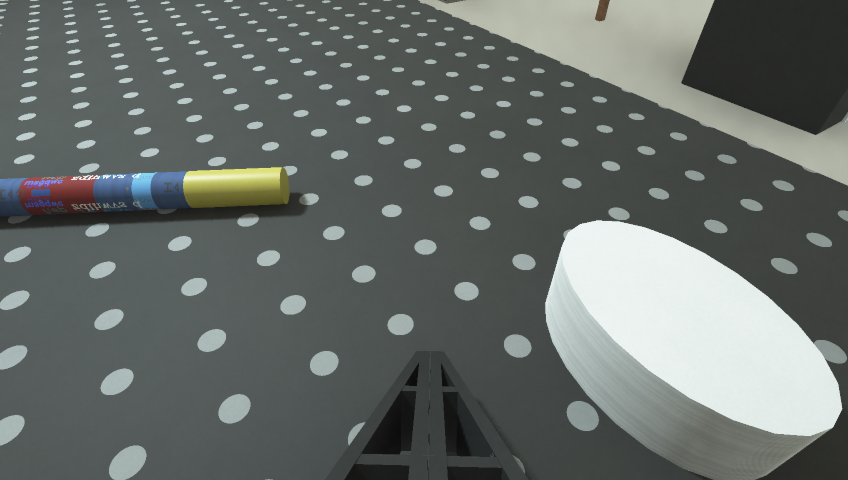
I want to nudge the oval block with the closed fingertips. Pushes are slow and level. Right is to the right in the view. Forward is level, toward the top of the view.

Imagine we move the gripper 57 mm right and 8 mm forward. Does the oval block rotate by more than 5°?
No

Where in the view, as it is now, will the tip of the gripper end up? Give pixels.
(621, 346)

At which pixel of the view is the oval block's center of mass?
(661, 334)

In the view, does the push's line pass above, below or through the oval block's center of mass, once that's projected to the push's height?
Through it
